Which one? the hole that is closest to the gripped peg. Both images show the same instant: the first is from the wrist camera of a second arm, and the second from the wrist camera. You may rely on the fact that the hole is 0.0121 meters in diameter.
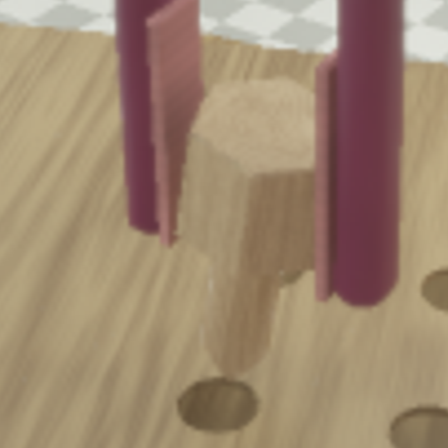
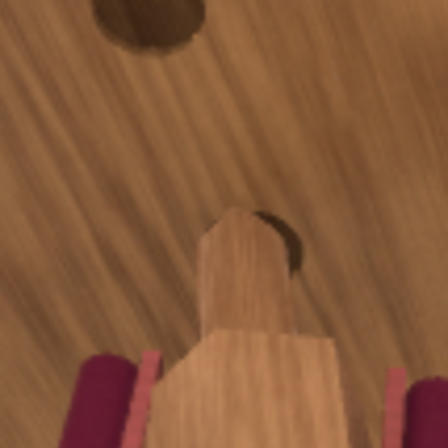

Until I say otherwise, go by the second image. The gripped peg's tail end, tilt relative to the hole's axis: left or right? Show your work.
Leading end at (237, 219)
30 mm back along its center line: (256, 414)
If it were straight, that would be at (201, 408)
The difference has a component of 54.7 px right
At about 10.13 px/mm, that's 54.7 / 10.13 = 5.4 mm
Its tail end leans asin(5.4 / 30) = 10° that way, so its leading end points left
Answer: right
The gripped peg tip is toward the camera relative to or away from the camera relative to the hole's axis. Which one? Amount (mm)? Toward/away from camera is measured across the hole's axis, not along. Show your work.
The second image: leading end at (237, 219), hole at (253, 251)
The first image: leading end at (230, 370), hole at (218, 404)
Let g be the gap along the axis, d the offset away from the second image's camera, and s the offset to the right in the second image
s ≈ -2.4 mm
In the second image it looks -3.3 mm out along the axis: 0.64 g + 0.77 d + 0.01 s = -3.3
In the first image it looks 4.9 mm out along the axis: 0.75 g - 0.49 d - 0.44 s = 4.9
Solving: g = 1.5 mm, d = -5.5 mm
Answer: toward, 5.5 mm
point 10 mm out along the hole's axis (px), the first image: (216, 350)
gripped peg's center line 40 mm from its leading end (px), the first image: (265, 161)
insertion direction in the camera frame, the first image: [0.04, 0.87, 0.50]
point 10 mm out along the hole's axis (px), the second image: (243, 308)
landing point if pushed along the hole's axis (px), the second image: (239, 211)
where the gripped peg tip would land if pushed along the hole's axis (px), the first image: (230, 378)
